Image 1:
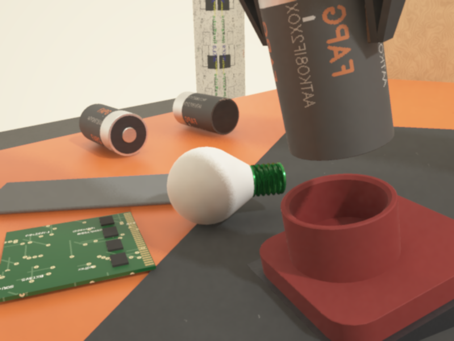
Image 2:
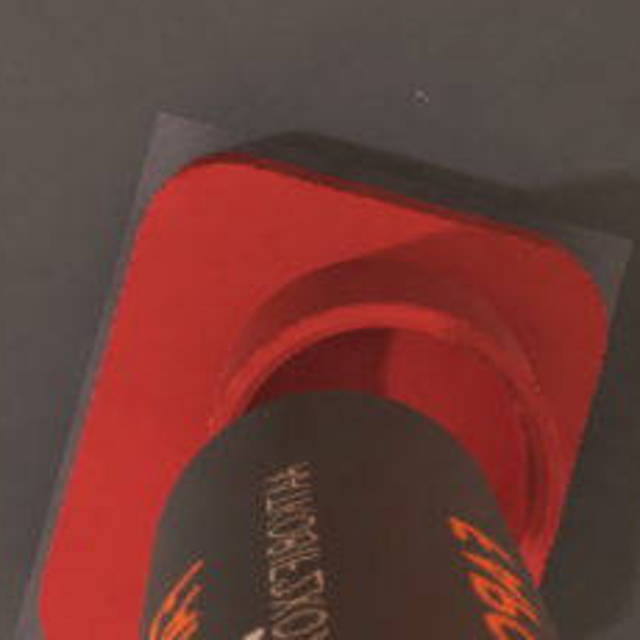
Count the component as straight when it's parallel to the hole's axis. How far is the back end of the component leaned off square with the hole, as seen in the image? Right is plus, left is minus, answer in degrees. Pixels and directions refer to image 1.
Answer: -3°

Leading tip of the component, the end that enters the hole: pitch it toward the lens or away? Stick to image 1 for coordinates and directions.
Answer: Away

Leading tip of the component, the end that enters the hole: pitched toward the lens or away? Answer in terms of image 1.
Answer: Toward the lens

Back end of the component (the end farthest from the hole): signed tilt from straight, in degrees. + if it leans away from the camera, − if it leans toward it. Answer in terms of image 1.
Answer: 3°

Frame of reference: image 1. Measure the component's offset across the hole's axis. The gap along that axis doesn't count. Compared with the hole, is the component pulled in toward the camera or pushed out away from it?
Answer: Pulled in

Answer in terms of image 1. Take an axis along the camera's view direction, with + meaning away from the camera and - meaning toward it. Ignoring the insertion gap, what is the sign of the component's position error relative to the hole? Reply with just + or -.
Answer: -

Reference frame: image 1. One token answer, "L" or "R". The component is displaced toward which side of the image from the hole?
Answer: R

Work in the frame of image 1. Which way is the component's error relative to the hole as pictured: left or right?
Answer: Right
